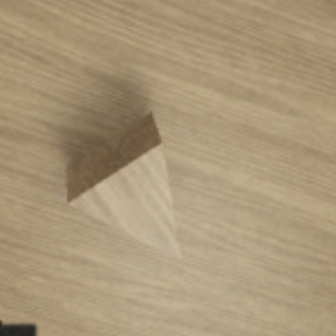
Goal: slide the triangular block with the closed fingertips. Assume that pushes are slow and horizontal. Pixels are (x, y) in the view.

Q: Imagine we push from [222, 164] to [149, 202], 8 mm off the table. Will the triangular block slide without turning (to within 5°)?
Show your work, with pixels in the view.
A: In the view, it goes mostly left.
The center of mass is at [133, 185]. Projected to the push's height, it's at [131, 176].
The push's line passes below the center of mass.
Pushing left, below the center of mass, turns it clockwise.
Answer: No.
